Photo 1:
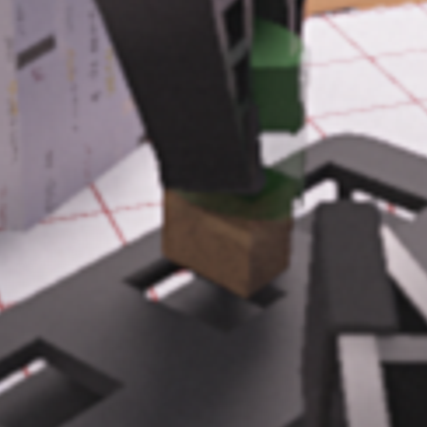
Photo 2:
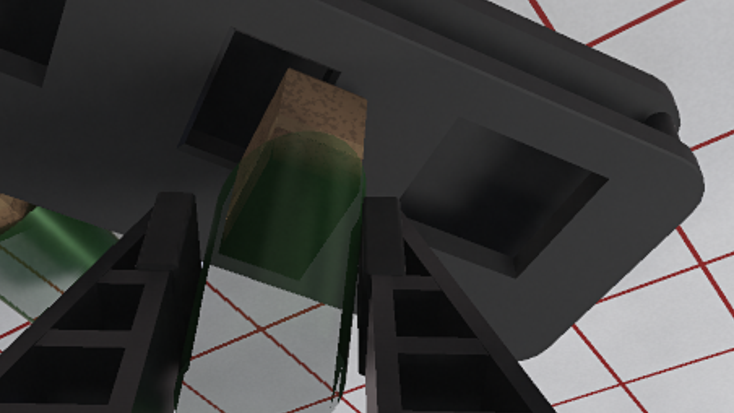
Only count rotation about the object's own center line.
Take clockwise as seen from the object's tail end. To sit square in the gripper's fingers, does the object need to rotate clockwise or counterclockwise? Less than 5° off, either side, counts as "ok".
Counterclockwise

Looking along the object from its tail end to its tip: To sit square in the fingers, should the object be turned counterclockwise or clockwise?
Counterclockwise

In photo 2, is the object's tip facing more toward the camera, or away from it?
Away

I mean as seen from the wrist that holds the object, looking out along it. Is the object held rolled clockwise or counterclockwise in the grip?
Clockwise
